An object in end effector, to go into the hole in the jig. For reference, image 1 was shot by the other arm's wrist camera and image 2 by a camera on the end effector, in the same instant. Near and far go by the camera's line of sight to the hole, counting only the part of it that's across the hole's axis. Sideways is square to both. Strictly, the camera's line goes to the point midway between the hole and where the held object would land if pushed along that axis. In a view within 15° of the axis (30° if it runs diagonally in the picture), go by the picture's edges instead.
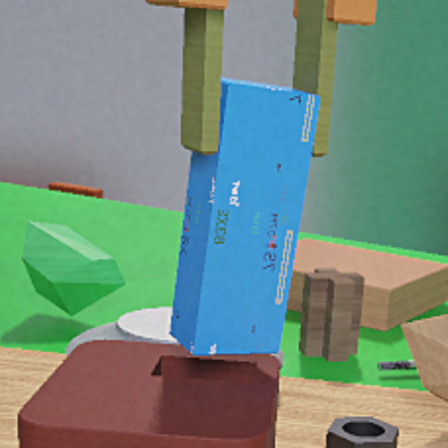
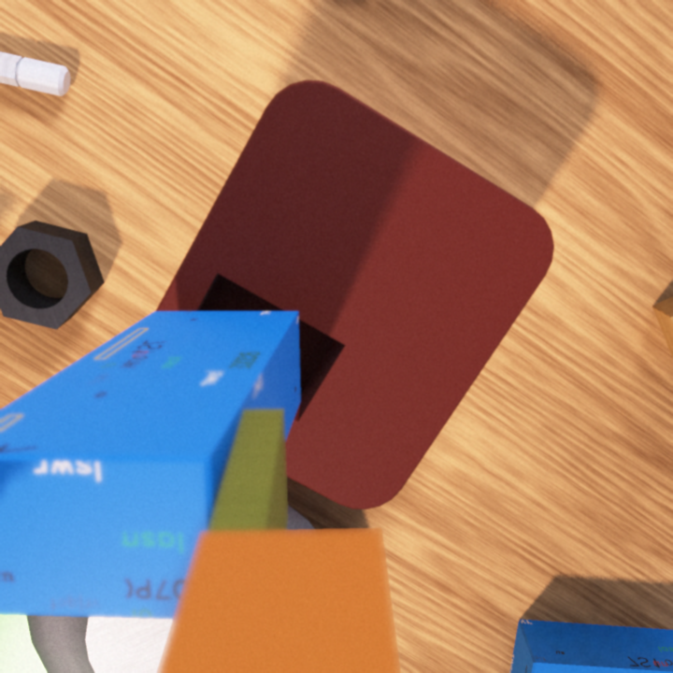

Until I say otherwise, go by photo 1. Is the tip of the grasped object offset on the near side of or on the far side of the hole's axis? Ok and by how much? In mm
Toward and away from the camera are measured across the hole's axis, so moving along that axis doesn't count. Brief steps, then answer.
Photo 1: leading end at (223, 344), hole at (205, 368)
Photo 2: leading end at (228, 355), hole at (258, 349)
Let g be the gap along the axis, d the offset away from photo 1's camera, and s the offset to the right in photo 1
s ≈ 6.1 mm
In photo 1 it looks 8.9 mm out along the axis: 0.95 g + 0.32 d = 8.9
In photo 2 it looks 3.5 mm out along the axis: 0.3 g + 0.95 d - 0.11 s = 3.5
Solving: g = 8.8 mm, d = 1.6 mm
Answer: far side, 1.6 mm

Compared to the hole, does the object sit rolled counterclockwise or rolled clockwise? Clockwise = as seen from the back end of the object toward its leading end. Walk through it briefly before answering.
Across its leading end, its midline runs from (182, 345) to (263, 343)
Matched to the hole, that would run from (179, 337) to (268, 352)
So it's rolled about 31° counterclockwise
Answer: counterclockwise

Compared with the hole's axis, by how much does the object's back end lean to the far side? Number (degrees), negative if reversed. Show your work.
If it were straight, the object would be seen about 73° from end-on
It's seen about 72° from end-on
Its back end leans 73 - 72 = 1° to the near side, so its leading end points to the far side
Answer: -1

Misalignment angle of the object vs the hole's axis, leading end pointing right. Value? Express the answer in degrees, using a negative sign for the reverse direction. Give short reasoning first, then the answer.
Leading end at (223, 344)
50 mm back along its center line: (243, 206)
If it were straight, that would be at (230, 204)
The difference has a component of 13.2 px right
At about 2.97 px/mm, that's 13.2 / 2.97 = 4.4 mm
Its back end leans asin(4.4 / 50) = 5° that way, so its leading end points left
Answer: -5
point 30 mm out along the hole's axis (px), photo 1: (208, 287)
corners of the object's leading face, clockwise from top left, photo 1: (171, 335), (251, 334), (276, 353), (193, 355)
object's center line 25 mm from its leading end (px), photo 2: (203, 386)
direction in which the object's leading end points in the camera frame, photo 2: [0.07, -0.22, 0.97]
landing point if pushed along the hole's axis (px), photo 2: (233, 345)
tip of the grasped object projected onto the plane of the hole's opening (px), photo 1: (222, 368)
